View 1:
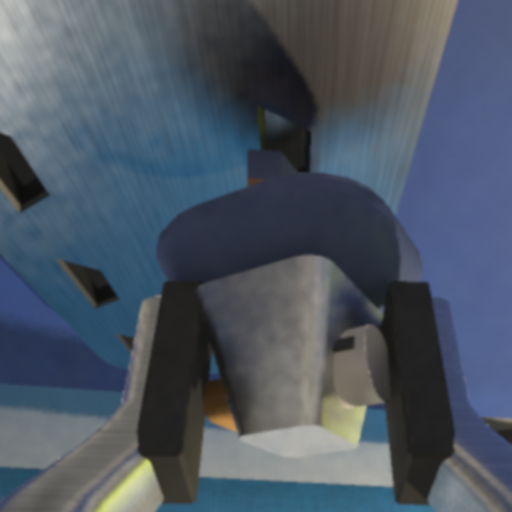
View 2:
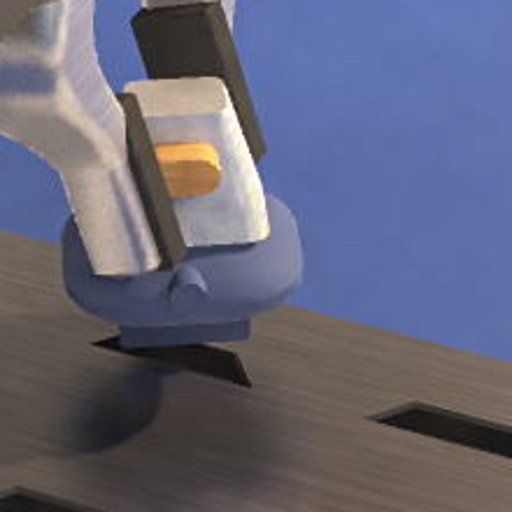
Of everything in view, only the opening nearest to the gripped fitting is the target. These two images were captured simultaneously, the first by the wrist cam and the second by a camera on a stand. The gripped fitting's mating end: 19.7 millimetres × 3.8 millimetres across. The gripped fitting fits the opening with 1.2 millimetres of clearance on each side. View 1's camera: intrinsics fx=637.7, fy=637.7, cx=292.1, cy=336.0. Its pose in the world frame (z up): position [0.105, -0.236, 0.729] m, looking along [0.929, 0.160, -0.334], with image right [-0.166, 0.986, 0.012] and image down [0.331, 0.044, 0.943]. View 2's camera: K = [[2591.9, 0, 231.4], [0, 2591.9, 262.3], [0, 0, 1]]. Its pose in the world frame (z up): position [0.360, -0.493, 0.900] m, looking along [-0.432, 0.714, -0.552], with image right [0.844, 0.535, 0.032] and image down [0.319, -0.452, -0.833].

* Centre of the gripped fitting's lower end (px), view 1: (290,180)
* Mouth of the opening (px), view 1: (286,164)
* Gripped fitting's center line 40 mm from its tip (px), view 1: (299,434)
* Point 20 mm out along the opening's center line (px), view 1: (287,282)
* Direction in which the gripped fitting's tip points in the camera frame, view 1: [-0.03, -0.92, 0.40]
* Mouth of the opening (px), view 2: (179,353)
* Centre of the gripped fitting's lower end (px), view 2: (184,337)
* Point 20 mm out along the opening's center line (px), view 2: (182,242)
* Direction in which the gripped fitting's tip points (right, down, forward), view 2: [0.02, 0.86, 0.52]
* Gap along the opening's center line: 3 mm
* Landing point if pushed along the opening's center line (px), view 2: (184,351)
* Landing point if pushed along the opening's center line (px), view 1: (290,166)
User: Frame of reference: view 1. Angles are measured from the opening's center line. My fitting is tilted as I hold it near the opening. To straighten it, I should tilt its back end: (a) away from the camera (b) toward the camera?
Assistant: a
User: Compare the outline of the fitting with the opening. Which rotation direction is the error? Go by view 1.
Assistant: Counterclockwise
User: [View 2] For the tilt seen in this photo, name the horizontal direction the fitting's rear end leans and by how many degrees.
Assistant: Left, 3.1°
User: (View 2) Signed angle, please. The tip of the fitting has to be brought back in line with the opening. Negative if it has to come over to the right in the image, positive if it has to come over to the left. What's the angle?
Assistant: 3.1°
